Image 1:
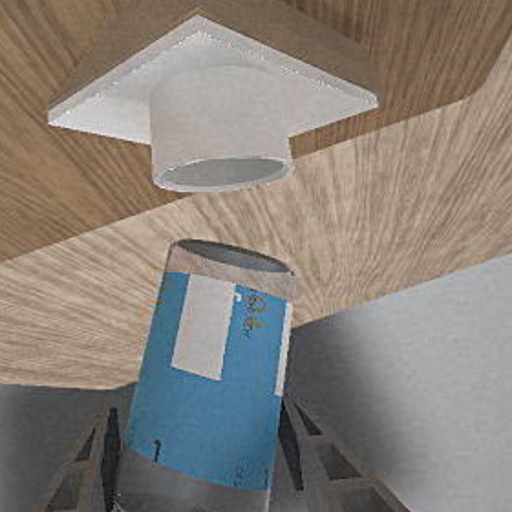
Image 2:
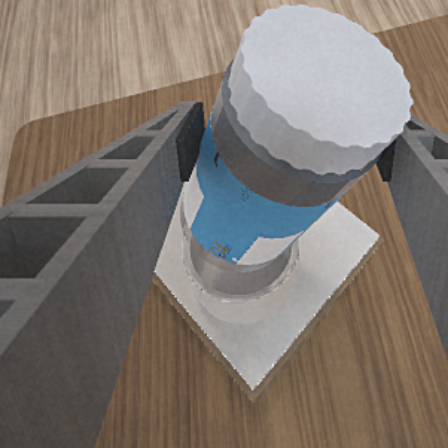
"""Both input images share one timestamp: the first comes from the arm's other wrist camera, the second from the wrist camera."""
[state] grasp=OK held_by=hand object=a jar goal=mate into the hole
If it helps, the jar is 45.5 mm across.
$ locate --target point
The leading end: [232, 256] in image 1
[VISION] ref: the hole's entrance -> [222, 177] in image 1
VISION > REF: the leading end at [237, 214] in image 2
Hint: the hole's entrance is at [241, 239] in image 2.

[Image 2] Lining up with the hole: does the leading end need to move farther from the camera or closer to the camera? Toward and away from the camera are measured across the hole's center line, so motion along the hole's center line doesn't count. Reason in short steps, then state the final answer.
Image 2: leading end at [237, 214], hole at [241, 239]
Image 1: leading end at [232, 256], hole at [222, 177]
Let g be the gap along the axis, d the offset away from image 2's camera, and s the offset to the right in image 2
s ≈ -0.4 mm
In image 2 it looks 9.8 mm out along the axis: 0.4 g + 0.92 d = 9.8
In image 1 it looks 28.3 mm out along the axis: 0.97 g + 0.24 d + 0.02 s = 28.3
Solving: g = 29.7 mm, d = -2.3 mm
=> Farther

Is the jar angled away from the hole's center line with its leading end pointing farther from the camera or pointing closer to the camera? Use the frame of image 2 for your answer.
Farther

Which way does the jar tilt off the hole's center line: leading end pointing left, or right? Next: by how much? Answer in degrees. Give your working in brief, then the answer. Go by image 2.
Leading end at [237, 214]
50 mm back along its center line: [278, 150]
If it were straight, that would be at [229, 138]
The difference has a component of 47.0 px right
At about 3.3 px/mm, that's 47.0 / 3.3 = 14.2 mm
Its rear end leans asin(14.2 / 50) = 16° that way, so its leading end points left
=> 16° left
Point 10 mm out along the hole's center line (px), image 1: [225, 202]
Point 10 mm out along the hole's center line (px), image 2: [240, 230]
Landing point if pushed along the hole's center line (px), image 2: [241, 244]
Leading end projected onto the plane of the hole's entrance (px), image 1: [223, 175]

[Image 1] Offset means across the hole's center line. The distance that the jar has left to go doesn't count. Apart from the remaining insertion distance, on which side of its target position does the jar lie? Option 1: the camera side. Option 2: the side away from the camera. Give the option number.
1

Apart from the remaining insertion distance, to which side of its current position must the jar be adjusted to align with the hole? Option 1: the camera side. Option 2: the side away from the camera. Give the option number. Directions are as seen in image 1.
2
